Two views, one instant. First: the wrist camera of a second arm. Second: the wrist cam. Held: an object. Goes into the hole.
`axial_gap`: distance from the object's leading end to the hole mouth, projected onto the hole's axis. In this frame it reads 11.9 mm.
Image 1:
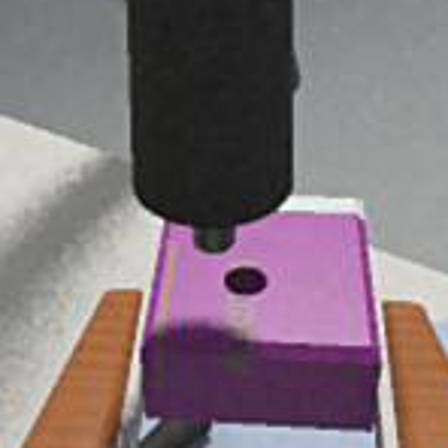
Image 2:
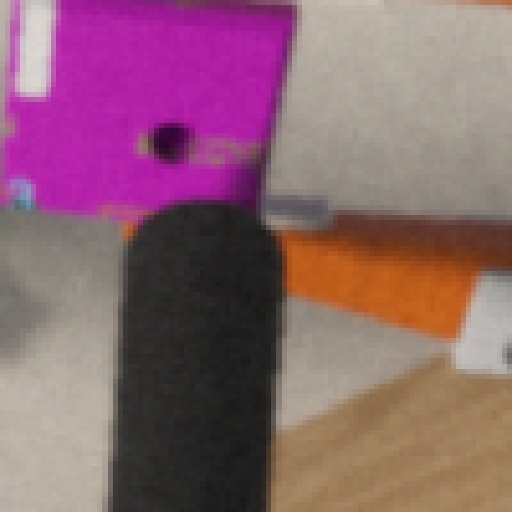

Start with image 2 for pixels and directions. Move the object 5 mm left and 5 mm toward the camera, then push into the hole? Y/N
Yes. It's already straight, so go ahead.

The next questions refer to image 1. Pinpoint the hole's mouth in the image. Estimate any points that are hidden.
(245, 281)

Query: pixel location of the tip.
(213, 241)

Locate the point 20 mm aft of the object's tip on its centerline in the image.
(211, 113)

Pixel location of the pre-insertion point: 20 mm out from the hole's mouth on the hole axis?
(247, 170)

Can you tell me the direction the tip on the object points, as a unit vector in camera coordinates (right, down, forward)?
[0.04, 0.82, 0.58]

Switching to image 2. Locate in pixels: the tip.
(207, 223)

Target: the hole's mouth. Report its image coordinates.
(172, 143)

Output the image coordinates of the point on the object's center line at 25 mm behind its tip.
(198, 340)

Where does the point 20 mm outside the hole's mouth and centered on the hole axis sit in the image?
(166, 224)

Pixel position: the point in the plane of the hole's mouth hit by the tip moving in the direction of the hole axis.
(208, 175)

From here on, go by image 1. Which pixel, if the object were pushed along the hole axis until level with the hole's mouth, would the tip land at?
(214, 305)

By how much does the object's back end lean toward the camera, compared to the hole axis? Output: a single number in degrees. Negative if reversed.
-1

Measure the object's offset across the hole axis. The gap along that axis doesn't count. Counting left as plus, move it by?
-4 mm
